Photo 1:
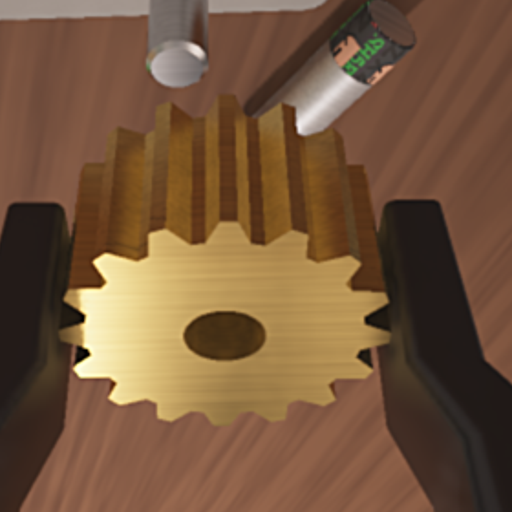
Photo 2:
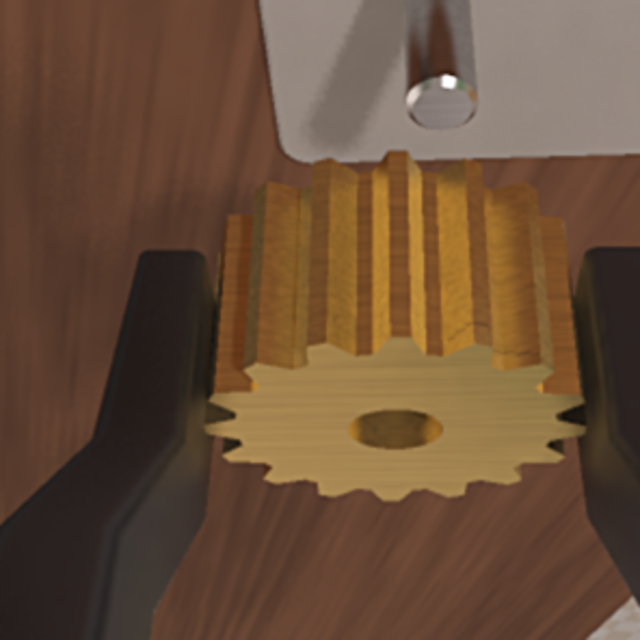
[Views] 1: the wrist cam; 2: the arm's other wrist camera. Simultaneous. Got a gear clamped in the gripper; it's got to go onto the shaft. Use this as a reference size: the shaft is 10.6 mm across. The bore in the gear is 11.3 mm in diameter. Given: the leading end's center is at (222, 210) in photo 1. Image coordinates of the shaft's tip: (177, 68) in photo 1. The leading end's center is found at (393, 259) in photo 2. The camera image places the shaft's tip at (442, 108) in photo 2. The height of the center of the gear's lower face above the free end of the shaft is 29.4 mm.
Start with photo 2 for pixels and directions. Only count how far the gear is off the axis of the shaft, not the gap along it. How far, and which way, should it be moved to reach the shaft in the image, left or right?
7.4 mm right

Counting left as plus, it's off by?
7.4 mm

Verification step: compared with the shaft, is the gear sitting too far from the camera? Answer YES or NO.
NO

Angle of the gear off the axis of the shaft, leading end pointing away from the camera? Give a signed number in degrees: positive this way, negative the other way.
-5.7

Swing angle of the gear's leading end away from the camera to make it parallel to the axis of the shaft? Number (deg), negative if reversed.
5.7
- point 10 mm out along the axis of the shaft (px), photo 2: (445, 158)
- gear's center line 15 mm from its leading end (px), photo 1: (224, 285)
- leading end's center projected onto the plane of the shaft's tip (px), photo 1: (221, 75)
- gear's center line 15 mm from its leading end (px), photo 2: (394, 362)
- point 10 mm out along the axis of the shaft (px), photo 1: (175, 110)
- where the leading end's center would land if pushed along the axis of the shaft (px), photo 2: (391, 100)

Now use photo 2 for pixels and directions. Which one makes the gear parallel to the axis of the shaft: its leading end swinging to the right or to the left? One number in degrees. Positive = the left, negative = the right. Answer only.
0.2

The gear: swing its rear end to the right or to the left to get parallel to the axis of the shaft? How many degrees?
0.2 deg right

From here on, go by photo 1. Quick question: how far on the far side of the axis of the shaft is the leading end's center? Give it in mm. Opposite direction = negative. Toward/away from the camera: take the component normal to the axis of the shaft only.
1.6

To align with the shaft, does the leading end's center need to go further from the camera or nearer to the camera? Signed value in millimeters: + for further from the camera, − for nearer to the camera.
-1.6

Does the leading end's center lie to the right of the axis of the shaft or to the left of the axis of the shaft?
right

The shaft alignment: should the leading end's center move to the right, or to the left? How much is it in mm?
7.5 mm left
